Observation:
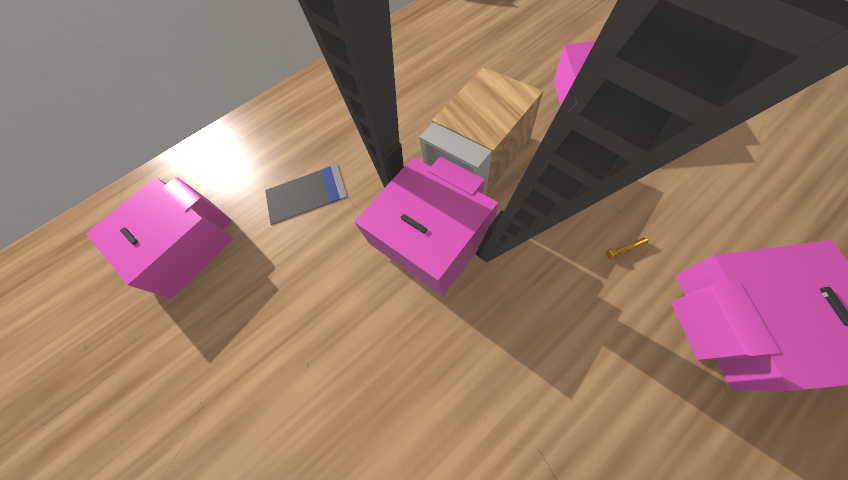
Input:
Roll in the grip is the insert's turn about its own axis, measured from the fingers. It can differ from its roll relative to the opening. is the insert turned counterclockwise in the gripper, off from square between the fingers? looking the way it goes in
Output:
yes
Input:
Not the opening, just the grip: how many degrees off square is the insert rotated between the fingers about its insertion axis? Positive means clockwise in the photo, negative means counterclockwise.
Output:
-9°
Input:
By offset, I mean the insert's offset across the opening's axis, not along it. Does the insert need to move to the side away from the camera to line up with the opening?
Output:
Yes
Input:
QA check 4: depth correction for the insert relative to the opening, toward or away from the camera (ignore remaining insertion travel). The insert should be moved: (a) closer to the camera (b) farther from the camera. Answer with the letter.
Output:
b
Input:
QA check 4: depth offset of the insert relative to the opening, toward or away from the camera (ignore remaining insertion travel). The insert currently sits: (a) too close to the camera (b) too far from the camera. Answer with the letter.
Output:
a
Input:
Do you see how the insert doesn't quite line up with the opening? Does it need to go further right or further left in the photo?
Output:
It needs to go further left.
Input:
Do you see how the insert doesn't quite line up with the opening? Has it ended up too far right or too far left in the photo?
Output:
It's ended up too far right.
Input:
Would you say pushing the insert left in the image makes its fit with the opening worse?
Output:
No
